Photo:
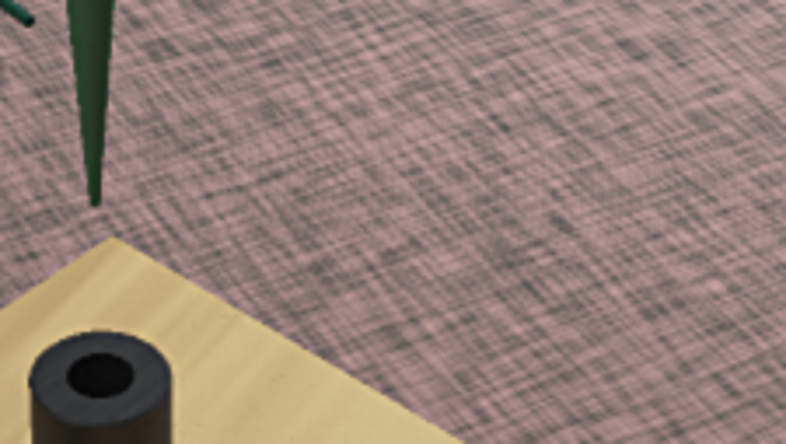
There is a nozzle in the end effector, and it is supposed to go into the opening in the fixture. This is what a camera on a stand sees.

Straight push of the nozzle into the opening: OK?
Yes. It's lined up and straight, so guide it straight in.
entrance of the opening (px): (100, 375)
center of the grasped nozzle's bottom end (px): (94, 203)
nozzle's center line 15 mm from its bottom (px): (92, 100)
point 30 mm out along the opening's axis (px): (96, 182)
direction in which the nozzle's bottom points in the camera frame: [-0.02, 0.80, 0.60]
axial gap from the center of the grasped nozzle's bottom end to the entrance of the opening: 26.9 mm
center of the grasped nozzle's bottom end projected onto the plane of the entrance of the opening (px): (98, 375)
